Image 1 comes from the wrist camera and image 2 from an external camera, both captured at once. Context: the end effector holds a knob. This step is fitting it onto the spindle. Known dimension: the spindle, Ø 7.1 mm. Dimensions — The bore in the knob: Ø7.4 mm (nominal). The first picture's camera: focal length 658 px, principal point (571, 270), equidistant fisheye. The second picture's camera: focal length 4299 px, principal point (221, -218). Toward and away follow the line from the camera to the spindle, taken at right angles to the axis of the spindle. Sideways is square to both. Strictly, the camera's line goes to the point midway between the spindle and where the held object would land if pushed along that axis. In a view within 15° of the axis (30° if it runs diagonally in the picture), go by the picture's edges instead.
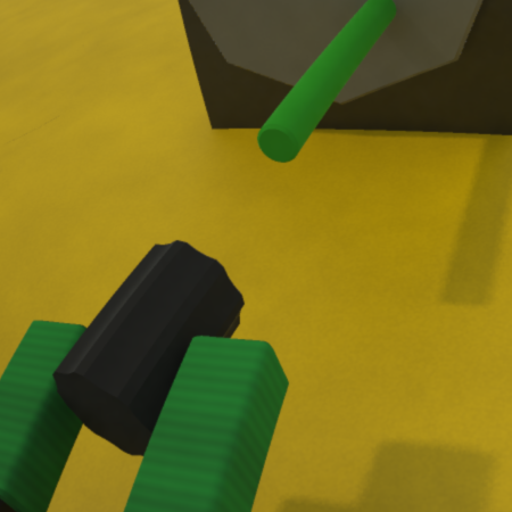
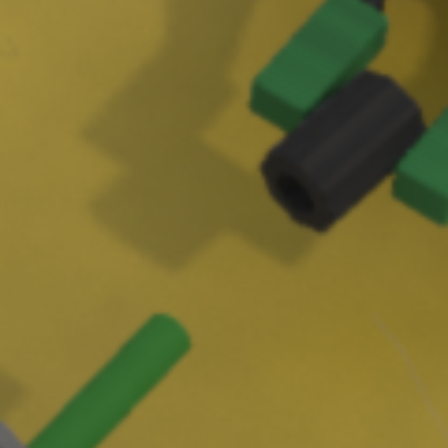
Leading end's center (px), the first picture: (196, 284)
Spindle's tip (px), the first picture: (276, 145)
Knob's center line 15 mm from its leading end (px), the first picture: (131, 376)
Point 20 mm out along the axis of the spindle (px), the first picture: (219, 230)
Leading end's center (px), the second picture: (294, 193)
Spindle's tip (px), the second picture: (173, 329)
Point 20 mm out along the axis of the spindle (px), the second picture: (260, 239)
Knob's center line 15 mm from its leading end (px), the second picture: (365, 132)
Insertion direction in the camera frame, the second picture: [-0.61, 0.57, -0.55]
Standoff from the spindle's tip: 30 mm
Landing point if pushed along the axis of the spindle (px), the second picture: (166, 326)
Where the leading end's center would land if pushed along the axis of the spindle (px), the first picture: (283, 147)
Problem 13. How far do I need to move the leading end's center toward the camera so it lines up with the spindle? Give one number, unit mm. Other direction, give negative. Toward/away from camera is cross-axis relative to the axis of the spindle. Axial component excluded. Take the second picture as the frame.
1
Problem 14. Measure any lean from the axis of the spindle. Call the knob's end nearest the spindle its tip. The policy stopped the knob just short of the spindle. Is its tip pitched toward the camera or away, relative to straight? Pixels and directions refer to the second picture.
Its tip is pitched away from the camera.
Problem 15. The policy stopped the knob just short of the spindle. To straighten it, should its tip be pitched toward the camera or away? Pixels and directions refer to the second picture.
Its tip should be pitched toward the camera.
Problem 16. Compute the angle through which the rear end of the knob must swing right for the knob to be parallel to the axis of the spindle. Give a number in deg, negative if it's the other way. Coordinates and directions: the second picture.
-4
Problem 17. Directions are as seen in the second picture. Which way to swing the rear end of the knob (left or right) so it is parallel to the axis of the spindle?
Left
